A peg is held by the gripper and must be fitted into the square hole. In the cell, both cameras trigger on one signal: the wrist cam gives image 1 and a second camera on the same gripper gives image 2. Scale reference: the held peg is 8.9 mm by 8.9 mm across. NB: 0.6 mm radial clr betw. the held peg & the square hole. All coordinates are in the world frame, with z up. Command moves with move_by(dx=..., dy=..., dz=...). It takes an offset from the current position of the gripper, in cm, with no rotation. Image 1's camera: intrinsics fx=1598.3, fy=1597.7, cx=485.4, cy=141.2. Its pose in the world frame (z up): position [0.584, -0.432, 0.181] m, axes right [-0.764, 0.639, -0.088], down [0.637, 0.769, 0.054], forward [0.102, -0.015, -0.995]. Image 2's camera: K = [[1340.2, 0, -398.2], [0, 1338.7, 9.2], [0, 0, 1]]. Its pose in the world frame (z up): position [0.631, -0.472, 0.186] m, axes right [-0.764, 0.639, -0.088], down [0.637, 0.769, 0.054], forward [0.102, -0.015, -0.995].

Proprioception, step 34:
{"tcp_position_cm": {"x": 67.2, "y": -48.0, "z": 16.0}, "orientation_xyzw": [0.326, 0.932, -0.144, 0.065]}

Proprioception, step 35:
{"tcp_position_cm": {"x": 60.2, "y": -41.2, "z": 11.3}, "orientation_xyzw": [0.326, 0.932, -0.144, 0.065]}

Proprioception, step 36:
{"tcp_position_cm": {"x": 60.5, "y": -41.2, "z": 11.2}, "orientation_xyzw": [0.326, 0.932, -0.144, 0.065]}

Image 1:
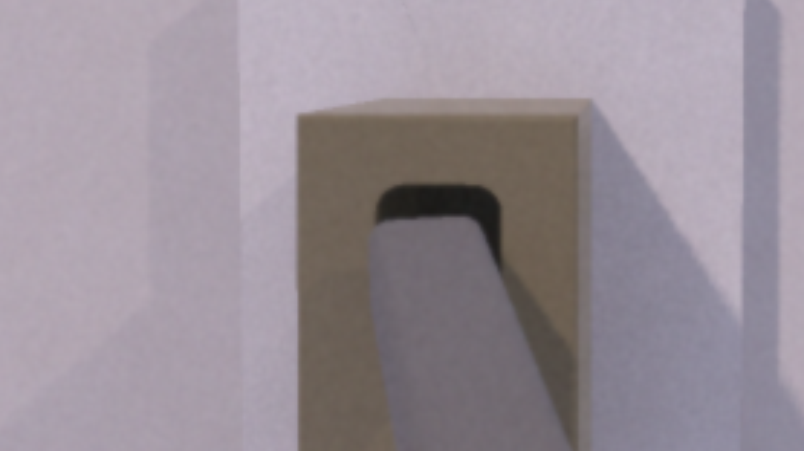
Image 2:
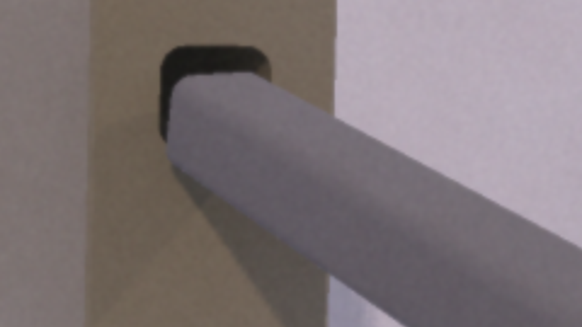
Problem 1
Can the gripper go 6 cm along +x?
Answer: move_by(dx=6.0, dy=0.0, dz=0.0)
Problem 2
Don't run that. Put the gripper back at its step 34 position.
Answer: move_by(dx=6.7, dy=-6.8, dz=4.8)
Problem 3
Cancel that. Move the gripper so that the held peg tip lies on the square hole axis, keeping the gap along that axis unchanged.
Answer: move_by(dx=-0.2, dy=-0.1, dz=0.0)
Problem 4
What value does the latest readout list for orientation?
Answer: [0.326, 0.932, -0.144, 0.065]
